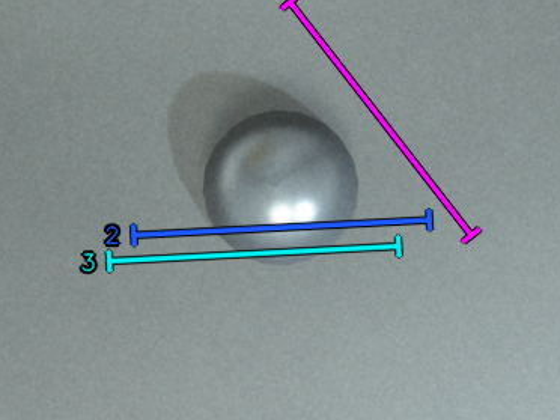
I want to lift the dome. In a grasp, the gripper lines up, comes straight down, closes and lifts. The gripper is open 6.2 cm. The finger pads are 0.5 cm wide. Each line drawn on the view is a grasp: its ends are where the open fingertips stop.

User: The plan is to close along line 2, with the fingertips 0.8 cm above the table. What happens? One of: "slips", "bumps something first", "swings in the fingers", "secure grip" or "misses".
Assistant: slips
